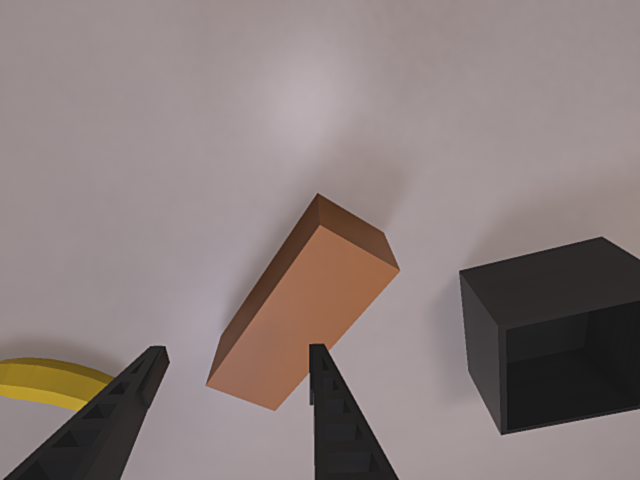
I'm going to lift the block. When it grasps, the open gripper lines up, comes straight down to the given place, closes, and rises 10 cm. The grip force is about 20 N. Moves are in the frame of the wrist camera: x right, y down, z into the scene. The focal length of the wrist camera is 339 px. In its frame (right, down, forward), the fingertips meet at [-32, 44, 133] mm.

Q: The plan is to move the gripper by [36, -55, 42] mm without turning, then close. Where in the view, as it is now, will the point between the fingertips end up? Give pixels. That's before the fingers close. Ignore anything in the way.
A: [327, 220]

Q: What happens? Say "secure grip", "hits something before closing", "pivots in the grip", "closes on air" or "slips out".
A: slips out
